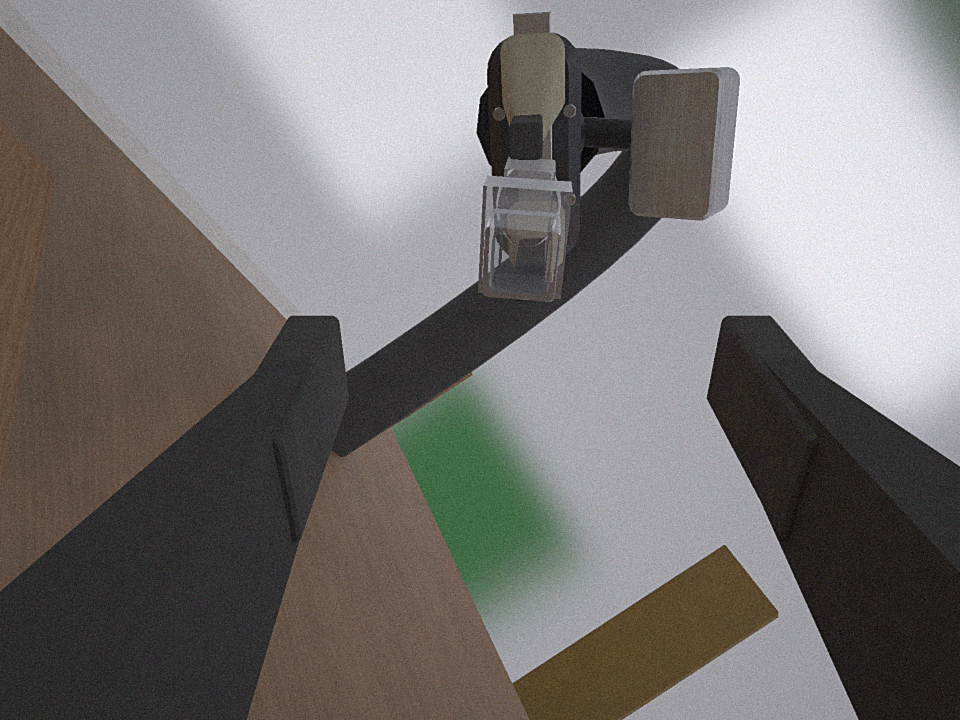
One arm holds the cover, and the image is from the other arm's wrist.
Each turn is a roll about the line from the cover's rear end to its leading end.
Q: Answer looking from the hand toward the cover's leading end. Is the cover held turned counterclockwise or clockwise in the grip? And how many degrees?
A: counterclockwise, 6.2 degrees
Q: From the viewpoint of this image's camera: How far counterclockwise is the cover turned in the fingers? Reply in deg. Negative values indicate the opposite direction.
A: -6.2
